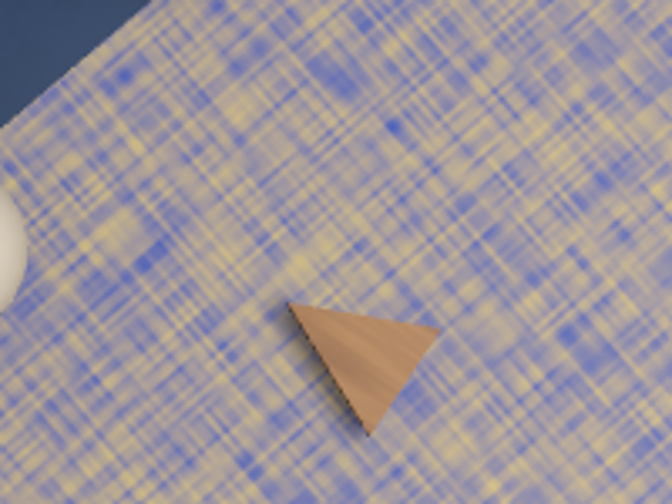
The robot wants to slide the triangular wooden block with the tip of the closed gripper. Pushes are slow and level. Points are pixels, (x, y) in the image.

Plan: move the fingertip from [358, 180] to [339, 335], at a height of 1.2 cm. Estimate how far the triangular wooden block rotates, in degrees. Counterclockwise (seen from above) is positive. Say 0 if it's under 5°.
30
